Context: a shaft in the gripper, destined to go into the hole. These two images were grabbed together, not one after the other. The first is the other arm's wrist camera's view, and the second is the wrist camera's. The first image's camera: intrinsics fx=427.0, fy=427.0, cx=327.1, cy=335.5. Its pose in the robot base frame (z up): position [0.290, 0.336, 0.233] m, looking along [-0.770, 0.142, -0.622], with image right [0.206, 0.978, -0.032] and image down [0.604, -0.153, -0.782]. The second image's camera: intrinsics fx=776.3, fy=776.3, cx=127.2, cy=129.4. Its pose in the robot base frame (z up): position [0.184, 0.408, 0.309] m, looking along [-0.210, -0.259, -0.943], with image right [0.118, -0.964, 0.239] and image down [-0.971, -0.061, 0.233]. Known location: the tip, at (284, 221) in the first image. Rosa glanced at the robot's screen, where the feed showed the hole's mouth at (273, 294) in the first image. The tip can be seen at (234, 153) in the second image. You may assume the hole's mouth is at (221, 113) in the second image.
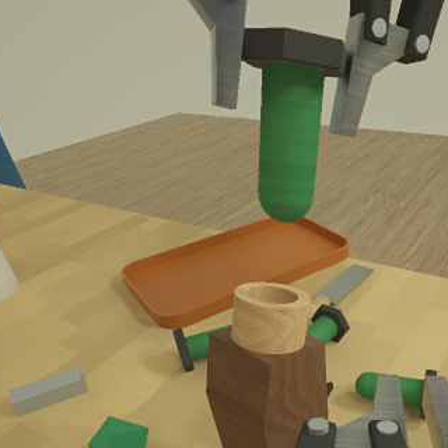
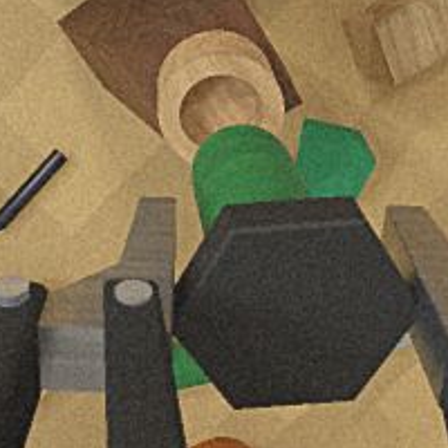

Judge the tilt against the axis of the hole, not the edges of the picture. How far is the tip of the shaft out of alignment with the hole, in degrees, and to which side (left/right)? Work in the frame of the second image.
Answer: 3 degrees, left
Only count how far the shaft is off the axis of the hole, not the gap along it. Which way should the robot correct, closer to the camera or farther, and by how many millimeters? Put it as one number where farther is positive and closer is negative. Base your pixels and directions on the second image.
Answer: +3.3 mm
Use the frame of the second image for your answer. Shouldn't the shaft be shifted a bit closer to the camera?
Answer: No
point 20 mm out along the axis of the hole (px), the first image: (279, 241)
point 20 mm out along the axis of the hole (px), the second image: (229, 152)
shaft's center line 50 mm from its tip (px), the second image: (293, 311)
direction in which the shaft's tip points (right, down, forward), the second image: [-0.03, -0.40, 0.92]
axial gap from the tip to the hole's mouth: 27.9 mm
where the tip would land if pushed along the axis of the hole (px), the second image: (221, 99)
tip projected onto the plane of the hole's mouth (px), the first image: (275, 297)
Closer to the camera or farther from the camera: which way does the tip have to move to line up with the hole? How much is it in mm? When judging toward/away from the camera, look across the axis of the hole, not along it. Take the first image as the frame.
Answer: farther, 3.3 mm
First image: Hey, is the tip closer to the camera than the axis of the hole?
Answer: yes
